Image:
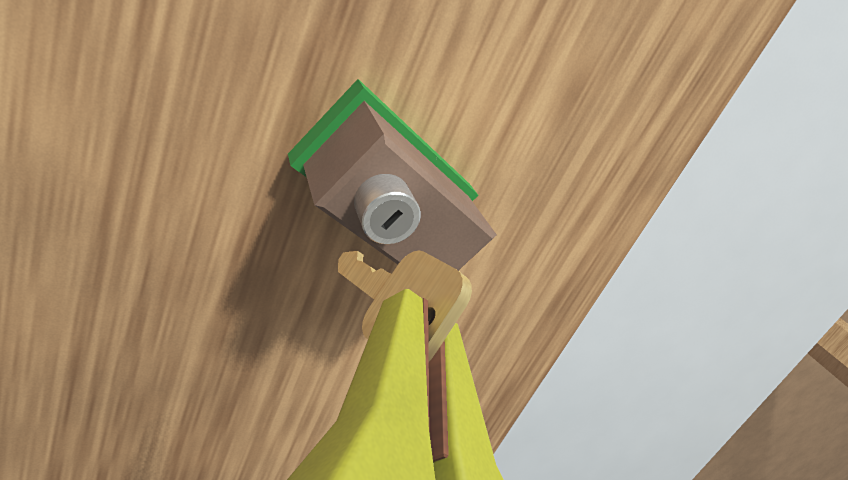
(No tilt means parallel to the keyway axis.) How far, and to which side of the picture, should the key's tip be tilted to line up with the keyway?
19° to the right
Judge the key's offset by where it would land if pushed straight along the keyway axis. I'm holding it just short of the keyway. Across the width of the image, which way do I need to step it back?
To the right.
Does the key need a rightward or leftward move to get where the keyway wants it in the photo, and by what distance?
Rightward, 15.2 mm
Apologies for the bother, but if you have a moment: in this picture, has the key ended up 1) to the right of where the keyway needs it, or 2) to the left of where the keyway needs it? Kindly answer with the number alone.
2
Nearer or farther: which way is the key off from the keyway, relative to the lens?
Nearer
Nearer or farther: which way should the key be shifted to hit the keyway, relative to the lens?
Farther
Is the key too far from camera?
No
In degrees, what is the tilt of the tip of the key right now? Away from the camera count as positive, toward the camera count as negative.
+8°
